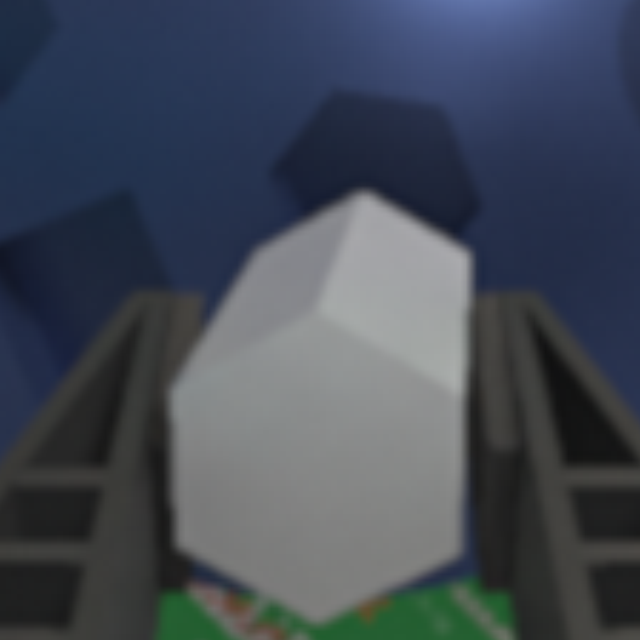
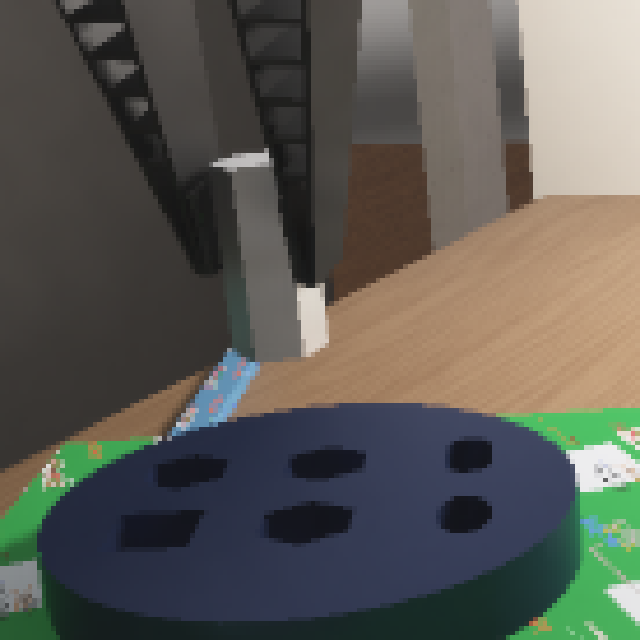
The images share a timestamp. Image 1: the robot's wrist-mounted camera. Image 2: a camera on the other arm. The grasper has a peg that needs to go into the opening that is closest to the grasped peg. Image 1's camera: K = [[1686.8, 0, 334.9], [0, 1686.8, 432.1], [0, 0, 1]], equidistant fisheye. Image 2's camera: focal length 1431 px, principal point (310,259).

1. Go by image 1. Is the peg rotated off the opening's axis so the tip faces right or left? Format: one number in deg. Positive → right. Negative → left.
0
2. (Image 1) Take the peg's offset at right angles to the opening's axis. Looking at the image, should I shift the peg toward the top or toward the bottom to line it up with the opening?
Shift it toward the top of the image.
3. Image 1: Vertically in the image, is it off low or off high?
Low
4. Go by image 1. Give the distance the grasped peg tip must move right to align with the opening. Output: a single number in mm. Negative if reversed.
-1.5
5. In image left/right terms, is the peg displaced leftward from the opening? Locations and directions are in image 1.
No
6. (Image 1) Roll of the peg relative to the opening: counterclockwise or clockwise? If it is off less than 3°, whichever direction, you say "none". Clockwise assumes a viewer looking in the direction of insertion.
clockwise
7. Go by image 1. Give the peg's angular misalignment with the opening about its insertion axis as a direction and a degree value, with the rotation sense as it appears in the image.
clockwise 22 deg
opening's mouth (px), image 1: (374,190)
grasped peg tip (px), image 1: (362,311)
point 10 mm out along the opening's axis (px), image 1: (369,205)
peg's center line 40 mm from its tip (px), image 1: (319,462)
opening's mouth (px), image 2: (305,522)
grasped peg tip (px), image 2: (281,348)
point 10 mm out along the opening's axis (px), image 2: (300,480)
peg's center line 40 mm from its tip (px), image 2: (257,167)
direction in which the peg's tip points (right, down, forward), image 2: [0.12, 0.97, 0.22]
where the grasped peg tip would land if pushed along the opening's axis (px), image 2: (303,529)
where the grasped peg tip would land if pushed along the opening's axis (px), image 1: (388,221)
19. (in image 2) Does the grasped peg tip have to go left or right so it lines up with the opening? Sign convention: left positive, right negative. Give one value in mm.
-0.6
